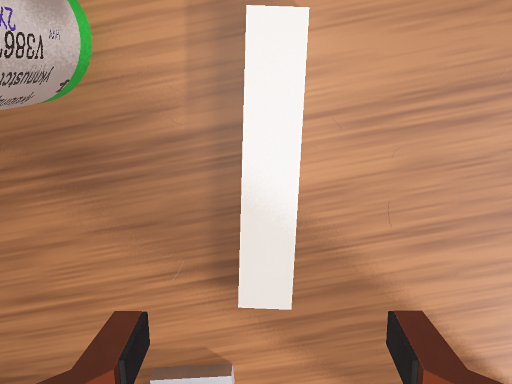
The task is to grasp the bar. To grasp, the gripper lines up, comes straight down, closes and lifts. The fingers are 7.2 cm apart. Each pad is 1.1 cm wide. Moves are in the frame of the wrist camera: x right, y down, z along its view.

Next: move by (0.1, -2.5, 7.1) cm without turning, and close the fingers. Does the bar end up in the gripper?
No.

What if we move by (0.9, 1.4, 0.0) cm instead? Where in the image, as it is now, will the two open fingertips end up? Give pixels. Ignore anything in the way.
(178, 374) and (415, 374)

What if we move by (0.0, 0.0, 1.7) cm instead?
(160, 313) and (373, 313)

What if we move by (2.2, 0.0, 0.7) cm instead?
(222, 321) and (449, 321)

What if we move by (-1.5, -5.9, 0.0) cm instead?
(100, 133) and (337, 131)

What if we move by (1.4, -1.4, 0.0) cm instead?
(196, 280) and (434, 280)

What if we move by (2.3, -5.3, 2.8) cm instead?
(230, 160) and (430, 158)
